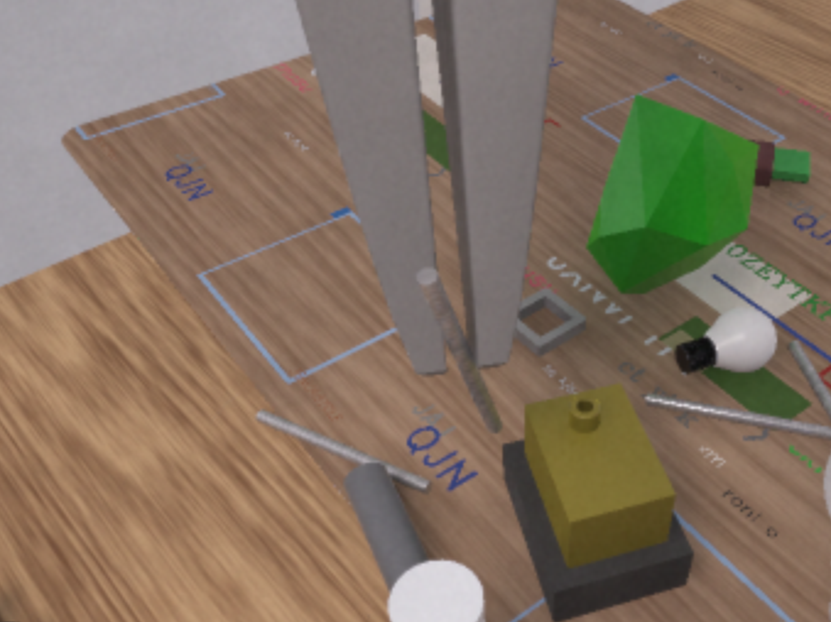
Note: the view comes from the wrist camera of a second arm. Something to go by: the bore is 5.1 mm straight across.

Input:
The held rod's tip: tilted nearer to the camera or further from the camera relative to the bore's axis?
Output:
further

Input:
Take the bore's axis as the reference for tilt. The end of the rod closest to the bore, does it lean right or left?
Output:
It leans right.

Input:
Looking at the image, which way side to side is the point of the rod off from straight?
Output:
Right

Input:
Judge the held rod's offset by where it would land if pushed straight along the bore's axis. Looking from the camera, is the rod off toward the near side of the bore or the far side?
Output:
Near side

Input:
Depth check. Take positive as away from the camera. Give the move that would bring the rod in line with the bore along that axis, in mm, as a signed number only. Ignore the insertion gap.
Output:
+8.6
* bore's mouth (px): [585, 405]
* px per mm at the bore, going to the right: 3.4
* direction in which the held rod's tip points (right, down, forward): [0.12, 0.50, 0.86]
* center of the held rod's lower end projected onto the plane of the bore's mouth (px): [494, 428]
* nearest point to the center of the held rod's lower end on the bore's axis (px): [585, 403]
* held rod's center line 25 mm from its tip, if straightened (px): [490, 365]
